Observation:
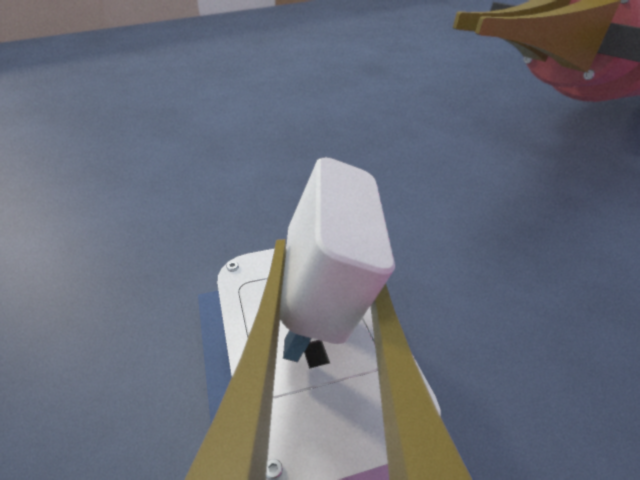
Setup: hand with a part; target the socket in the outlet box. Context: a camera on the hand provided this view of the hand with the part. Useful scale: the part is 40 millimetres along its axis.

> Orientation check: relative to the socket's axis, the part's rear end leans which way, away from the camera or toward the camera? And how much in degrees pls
2° away
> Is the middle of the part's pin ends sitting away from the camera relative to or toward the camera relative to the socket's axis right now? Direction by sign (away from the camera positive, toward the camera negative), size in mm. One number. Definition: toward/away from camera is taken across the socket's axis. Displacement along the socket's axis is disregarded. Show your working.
Lower end at (292, 319), socket at (304, 322)
Gap along the axis ≈ 3.6 mm
Pushed straight in, it lands at (293, 327)
Its miss has a component of 5.2 px toward the camera
Scale that way ≈ 2.8 px/mm
Offset = 5.2 / 2.8 = 1.9 mm
Answer: -1.9
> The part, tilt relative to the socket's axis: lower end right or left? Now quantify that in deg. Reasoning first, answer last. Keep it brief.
Lower end at (292, 319)
30 mm back along its center line: (335, 237)
If it were straight, that would be at (287, 234)
The difference has a component of 47.7 px right
At about 4.29 px/mm, that's 47.7 / 4.29 = 11.1 mm
Its rear end leans asin(11.1 / 30) = 22° that way, so its lower end points left
Answer: 22° left
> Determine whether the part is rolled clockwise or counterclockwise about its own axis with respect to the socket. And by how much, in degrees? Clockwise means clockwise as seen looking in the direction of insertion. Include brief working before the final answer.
Across its lower end, its midline runs from (285, 317) to (299, 321)
Matched to the socket, that would run from (285, 319) to (299, 319)
So it's rolled about 17° clockwise
Answer: 17° clockwise
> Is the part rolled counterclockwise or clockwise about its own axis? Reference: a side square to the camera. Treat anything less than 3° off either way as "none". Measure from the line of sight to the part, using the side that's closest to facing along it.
counterclockwise
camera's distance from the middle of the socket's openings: 12.2 cm
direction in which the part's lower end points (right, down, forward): [-0.37, 0.75, 0.55]
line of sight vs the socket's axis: 39°
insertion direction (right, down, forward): [0.00, 0.77, 0.63]
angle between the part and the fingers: 90°
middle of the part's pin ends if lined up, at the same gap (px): (304, 313)
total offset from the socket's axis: 3.9 mm
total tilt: 22°
